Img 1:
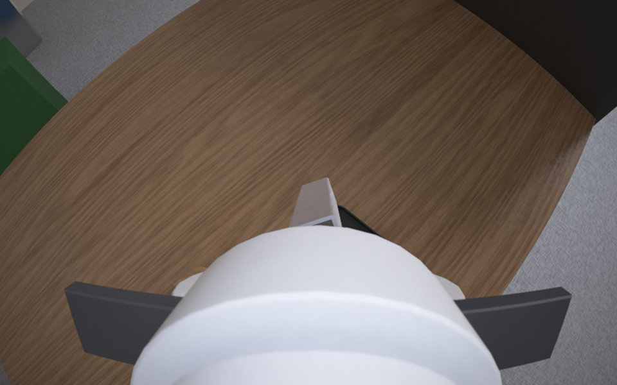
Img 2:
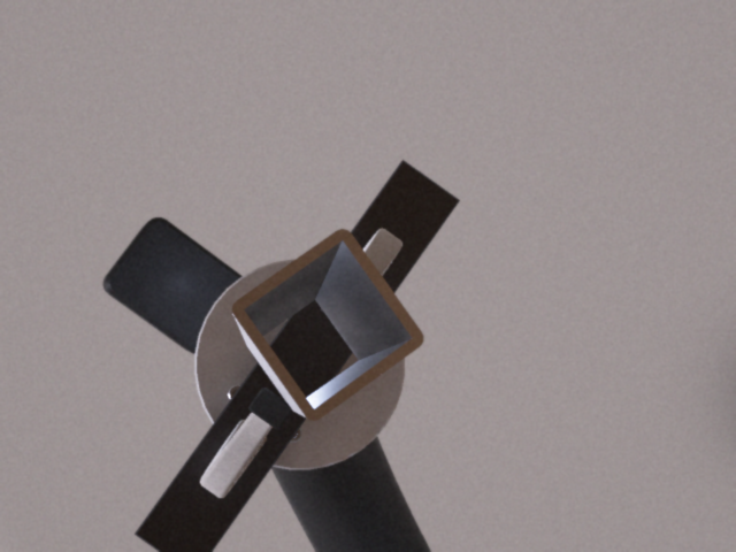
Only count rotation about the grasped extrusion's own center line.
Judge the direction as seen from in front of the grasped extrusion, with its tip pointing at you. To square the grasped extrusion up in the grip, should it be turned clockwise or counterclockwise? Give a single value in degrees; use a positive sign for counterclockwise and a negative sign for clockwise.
19
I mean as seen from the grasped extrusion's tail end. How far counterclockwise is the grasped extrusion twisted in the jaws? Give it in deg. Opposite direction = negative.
19
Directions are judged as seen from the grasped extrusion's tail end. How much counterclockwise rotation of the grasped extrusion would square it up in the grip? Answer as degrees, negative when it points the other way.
-19
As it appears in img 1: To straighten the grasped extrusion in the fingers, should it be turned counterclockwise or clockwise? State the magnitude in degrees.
19 degrees clockwise
